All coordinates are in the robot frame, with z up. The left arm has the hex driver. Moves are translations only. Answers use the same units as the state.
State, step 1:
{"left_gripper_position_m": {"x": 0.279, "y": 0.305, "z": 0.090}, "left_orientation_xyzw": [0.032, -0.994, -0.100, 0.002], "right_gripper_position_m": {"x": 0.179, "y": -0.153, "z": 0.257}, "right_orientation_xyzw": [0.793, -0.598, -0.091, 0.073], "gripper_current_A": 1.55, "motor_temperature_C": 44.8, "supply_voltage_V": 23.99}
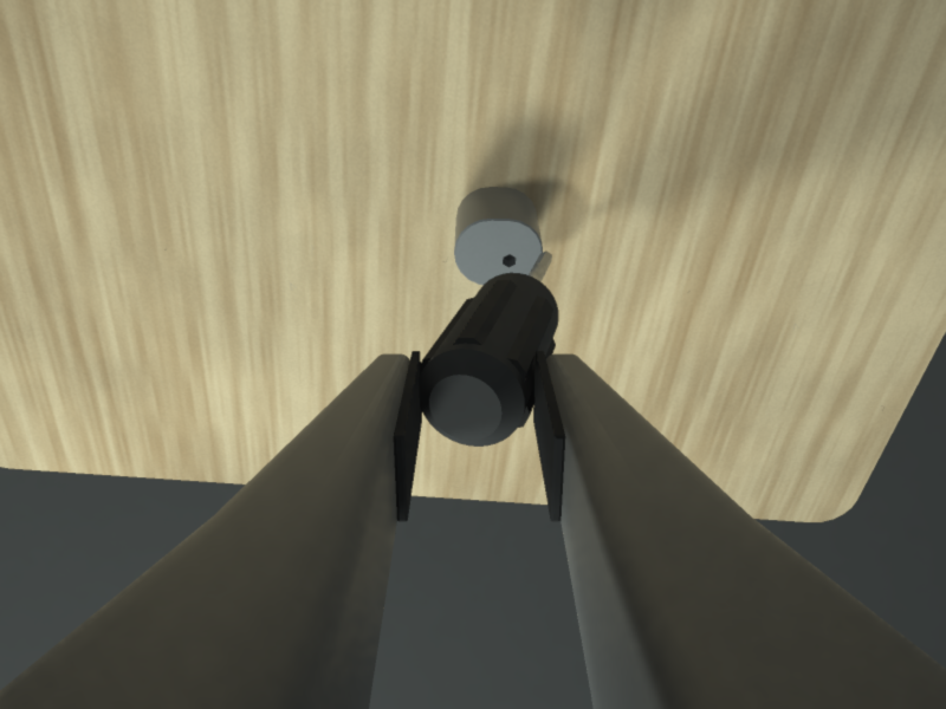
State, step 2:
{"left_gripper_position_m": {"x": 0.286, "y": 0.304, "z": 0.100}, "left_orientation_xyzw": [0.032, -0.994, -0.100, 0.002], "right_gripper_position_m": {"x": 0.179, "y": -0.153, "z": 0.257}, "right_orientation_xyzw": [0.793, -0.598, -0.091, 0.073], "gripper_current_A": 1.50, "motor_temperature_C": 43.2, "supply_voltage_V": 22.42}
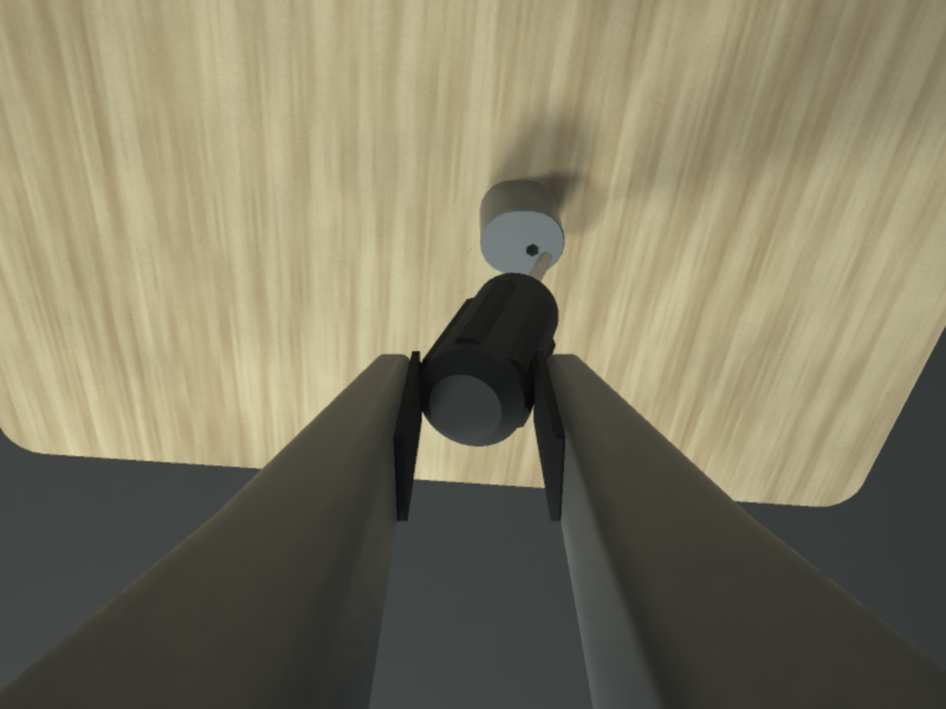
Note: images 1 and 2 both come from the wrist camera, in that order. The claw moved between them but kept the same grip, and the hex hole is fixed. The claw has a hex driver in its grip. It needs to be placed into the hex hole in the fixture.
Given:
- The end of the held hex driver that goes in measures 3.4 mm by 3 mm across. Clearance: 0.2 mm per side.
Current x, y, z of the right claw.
{"x": 0.179, "y": -0.153, "z": 0.257}
